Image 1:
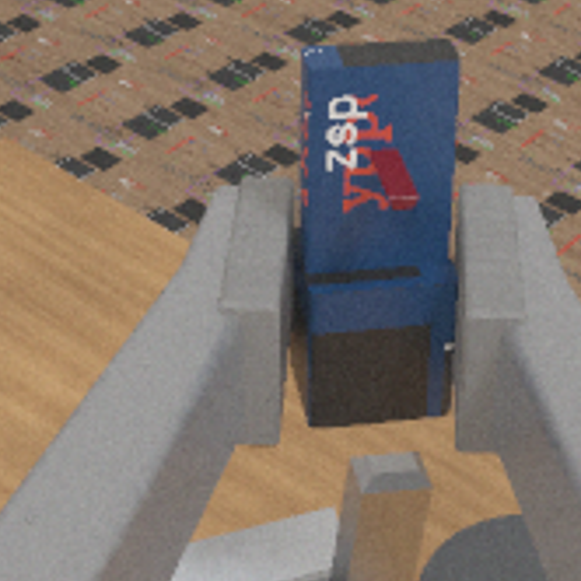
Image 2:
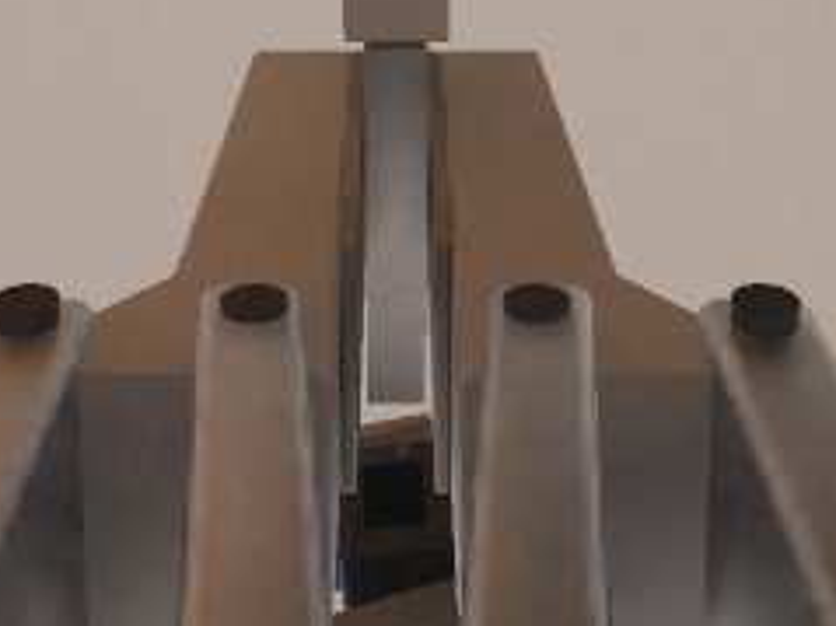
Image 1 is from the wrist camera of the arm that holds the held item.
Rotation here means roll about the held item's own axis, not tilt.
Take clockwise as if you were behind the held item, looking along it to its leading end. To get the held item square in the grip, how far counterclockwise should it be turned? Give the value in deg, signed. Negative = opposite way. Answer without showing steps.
-13

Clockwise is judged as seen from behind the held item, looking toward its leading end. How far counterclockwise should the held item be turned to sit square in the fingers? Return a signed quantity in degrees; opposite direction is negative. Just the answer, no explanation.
-13
